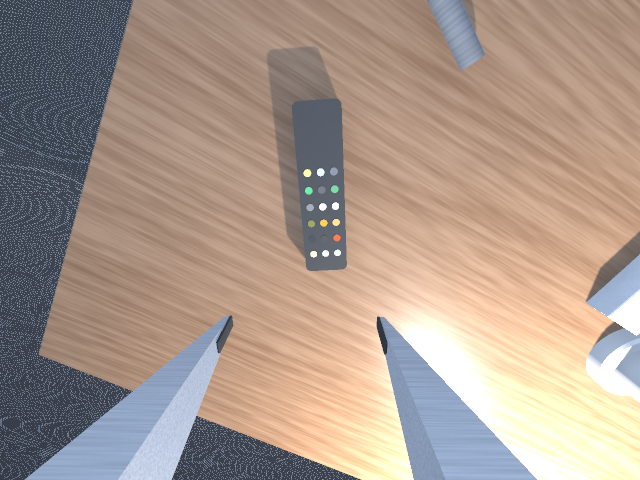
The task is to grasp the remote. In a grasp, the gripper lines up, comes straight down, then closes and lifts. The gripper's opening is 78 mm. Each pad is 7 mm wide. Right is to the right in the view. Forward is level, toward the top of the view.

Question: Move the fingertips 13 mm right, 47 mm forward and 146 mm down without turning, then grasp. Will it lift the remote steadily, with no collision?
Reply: Yes

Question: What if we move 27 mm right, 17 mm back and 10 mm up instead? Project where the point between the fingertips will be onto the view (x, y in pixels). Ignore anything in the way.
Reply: (355, 359)

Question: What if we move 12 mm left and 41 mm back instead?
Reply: (285, 378)

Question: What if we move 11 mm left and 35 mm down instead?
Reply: (291, 287)

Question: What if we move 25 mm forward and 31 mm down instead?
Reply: (307, 255)

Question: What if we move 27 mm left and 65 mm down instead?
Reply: (274, 267)

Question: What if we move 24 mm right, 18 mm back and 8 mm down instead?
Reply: (347, 337)

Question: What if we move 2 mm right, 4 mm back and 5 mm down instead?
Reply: (308, 321)

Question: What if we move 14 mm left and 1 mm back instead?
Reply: (279, 322)
